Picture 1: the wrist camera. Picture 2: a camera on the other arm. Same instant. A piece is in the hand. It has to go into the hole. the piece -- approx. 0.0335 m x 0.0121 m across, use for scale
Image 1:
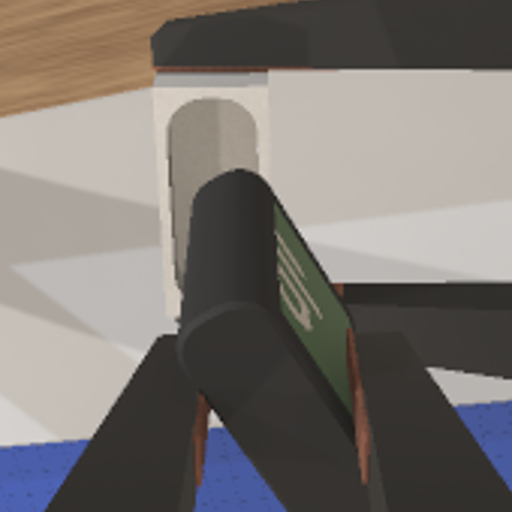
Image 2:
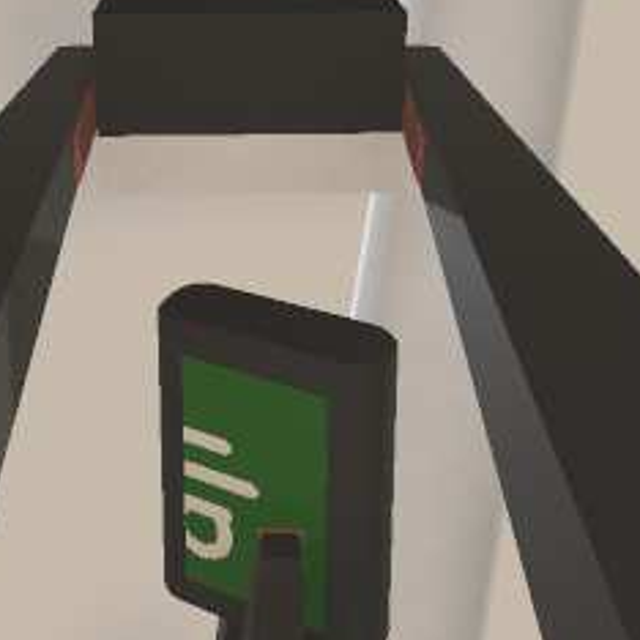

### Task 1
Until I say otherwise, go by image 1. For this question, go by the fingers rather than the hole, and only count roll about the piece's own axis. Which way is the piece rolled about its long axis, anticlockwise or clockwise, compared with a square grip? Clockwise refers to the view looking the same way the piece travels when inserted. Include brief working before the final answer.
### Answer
Across its leading end, its midline runs from (244, 285) to (306, 250)
Square in the fingers, that would run from (238, 268) to (311, 267)
So it's rolled about 30° anticlockwise
=> anticlockwise
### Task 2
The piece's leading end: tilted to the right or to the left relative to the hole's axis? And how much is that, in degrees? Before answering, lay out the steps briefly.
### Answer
Leading end at (275, 268)
30 mm back along its center line: (281, 364)
If it were straight, that would be at (281, 364)
The difference has a component of 0.0 px to the right
At about 7.98 px/mm, that's 0.0 / 7.98 = 0.0 mm
Its back end leans asin(0.0 / 30) = 0° that way
=> 0°
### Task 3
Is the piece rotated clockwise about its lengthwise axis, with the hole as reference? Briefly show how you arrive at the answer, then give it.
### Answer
Across its leading end, its midline runs from (244, 285) to (306, 250)
Matched to the hole, that would run from (238, 268) to (311, 267)
So it's rolled about 30° anticlockwise
=> no
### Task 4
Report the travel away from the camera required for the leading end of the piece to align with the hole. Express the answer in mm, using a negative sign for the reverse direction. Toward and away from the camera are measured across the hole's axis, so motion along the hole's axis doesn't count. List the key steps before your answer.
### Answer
Image 1: leading end at (275, 268), hole at (215, 207)
Image 2: leading end at (273, 320), hole at (249, 169)
Let g be the gap along the axis, d the offset away from image 1's camera, and s the offset to the right in image 1
s ≈ 9.2 mm
In image 1 it looks 8.3 mm out along the axis: 0.36 g + 0.93 d - 0.06 s = 8.3
In image 2 it looks 19.9 mm out along the axis: 0.94 g - 0.02 d + 0.35 s = 19.9
Solving: g = 17.8 mm, d = 2.6 mm
=> -2.6
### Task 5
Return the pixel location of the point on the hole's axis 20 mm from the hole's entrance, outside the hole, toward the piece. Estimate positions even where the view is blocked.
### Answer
(212, 256)
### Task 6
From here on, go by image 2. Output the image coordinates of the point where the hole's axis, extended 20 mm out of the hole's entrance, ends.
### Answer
(249, 302)
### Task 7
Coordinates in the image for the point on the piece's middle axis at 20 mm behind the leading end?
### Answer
(273, 452)
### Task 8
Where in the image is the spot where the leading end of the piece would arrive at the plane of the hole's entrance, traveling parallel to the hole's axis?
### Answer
(274, 194)
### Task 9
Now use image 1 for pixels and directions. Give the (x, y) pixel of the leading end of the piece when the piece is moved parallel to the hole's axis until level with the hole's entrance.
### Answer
(272, 223)
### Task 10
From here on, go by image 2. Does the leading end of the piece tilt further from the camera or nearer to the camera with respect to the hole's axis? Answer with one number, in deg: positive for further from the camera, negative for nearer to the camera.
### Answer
0
